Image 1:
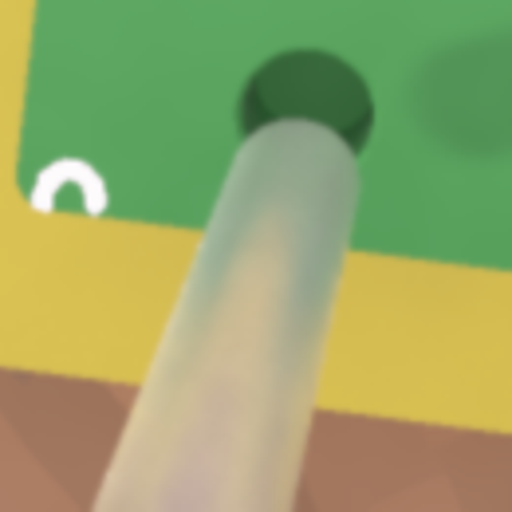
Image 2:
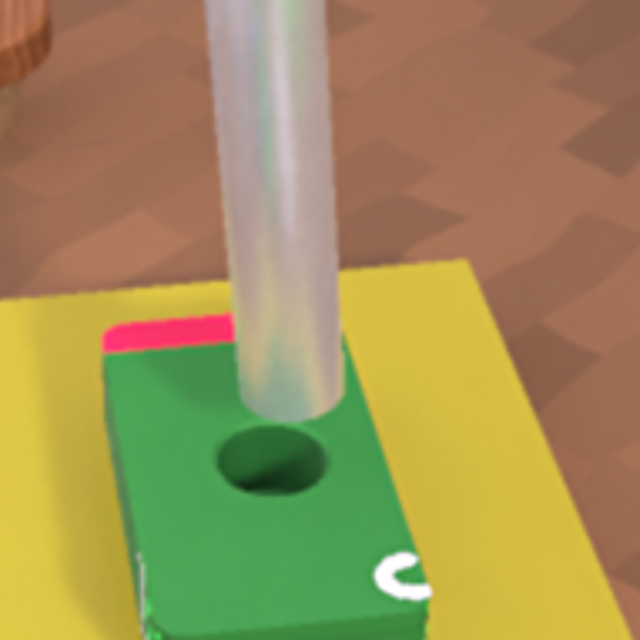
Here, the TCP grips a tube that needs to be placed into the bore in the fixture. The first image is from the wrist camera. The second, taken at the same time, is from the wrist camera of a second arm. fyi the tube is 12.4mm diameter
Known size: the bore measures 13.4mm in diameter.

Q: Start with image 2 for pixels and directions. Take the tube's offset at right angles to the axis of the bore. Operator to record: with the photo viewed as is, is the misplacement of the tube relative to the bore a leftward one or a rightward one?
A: Rightward

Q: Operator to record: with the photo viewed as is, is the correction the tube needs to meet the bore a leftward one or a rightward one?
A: Leftward
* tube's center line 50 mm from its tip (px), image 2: (266, 22)
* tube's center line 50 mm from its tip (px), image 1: (212, 453)
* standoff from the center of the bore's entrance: 1.0 cm
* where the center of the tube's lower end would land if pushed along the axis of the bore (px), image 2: (290, 454)

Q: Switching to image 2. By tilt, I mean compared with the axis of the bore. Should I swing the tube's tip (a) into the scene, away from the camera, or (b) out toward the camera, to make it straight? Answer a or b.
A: b

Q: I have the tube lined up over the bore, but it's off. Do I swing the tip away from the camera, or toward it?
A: Toward the camera.
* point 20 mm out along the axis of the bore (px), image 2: (275, 324)
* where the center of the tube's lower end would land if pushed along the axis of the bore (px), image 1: (306, 137)
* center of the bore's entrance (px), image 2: (272, 456)
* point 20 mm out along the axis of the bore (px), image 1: (284, 208)
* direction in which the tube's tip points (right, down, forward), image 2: [0.09, 0.80, 0.59]
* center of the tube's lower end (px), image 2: (291, 387)

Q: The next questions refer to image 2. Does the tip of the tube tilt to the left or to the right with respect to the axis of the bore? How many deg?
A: right, 4.3 degrees

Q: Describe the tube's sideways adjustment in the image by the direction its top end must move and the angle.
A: Right, 4.3°
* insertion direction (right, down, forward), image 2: [0.01, 0.82, 0.57]
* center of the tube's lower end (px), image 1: (294, 183)
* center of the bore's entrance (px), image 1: (307, 116)
